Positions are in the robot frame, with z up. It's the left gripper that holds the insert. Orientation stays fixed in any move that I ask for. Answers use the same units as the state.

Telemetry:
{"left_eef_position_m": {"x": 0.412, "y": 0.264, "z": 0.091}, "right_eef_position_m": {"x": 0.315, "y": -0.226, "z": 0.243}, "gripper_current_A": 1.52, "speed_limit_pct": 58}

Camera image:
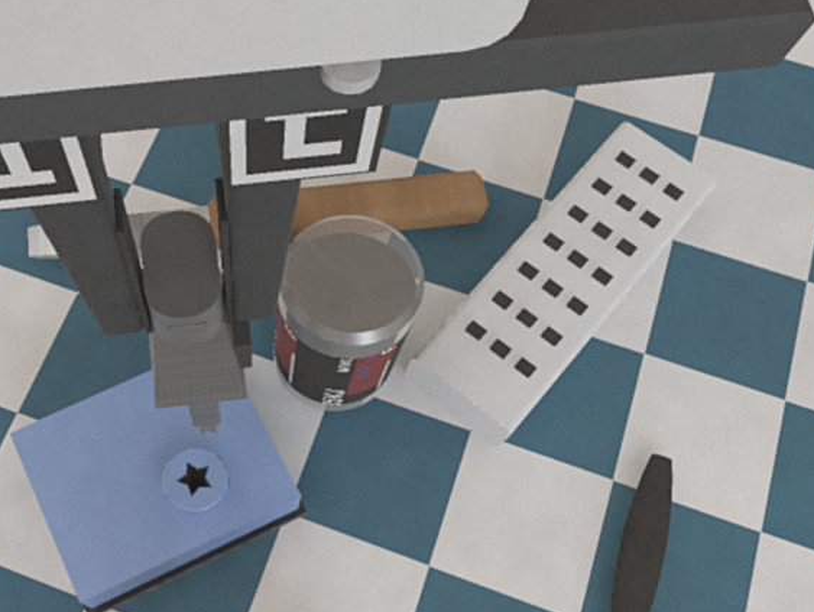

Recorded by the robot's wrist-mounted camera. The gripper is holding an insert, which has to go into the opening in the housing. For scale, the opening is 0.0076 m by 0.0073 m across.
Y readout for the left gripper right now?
0.264
